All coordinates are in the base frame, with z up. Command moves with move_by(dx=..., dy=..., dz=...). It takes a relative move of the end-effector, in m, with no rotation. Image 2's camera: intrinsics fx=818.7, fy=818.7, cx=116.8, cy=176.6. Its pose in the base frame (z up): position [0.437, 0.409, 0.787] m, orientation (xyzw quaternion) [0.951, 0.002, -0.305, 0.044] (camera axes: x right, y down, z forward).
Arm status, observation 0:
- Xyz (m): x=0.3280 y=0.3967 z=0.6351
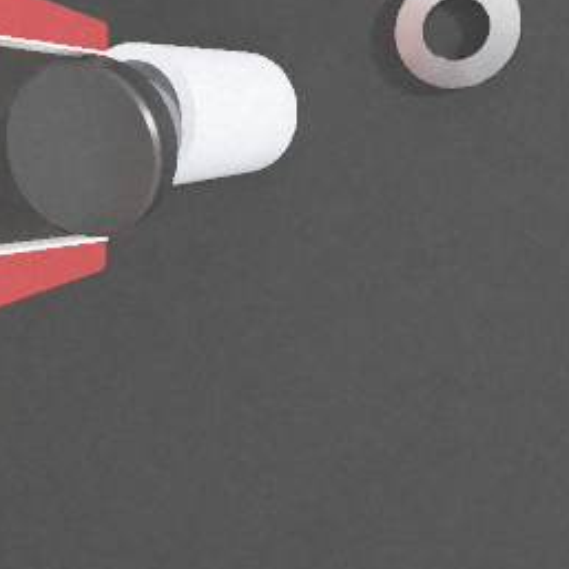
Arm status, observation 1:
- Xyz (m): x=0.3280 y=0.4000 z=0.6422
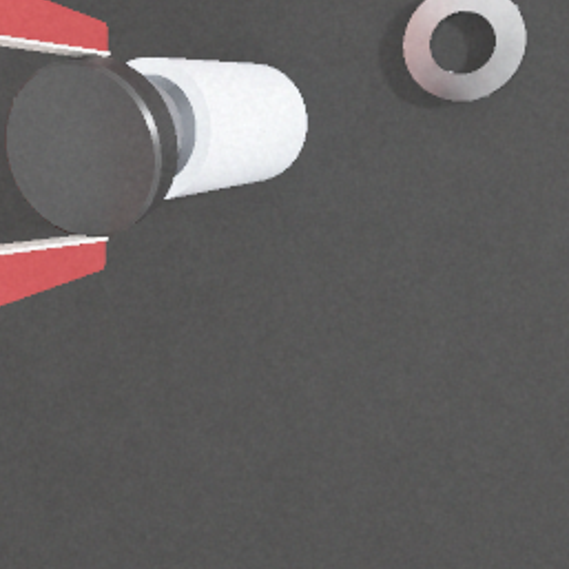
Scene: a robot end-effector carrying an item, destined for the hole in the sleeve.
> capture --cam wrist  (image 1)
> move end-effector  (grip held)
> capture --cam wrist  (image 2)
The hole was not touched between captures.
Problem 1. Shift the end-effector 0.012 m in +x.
move_by(dx=0.0120, dy=0.0000, dz=0.0000)

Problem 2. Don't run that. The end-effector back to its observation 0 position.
move_by(dx=0.0000, dy=-0.0033, dz=-0.0071)
